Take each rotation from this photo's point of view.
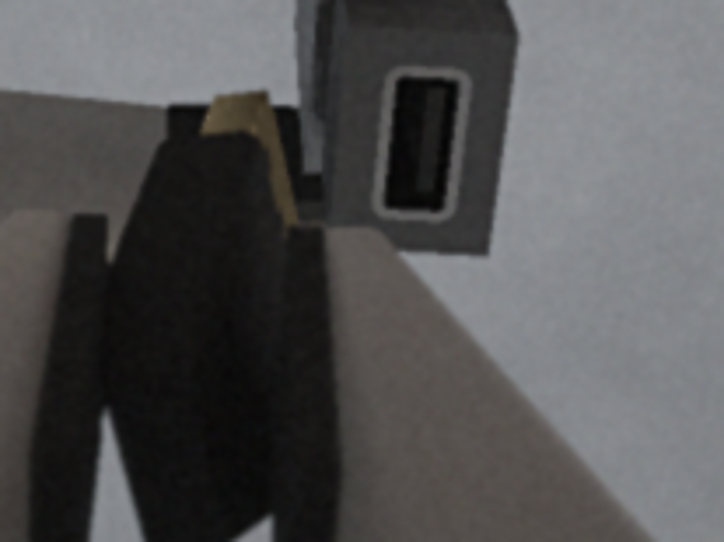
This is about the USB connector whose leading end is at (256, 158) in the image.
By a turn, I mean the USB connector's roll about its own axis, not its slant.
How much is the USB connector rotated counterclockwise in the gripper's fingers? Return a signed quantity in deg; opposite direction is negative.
15

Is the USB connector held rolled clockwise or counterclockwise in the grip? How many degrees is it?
counterclockwise, 15°
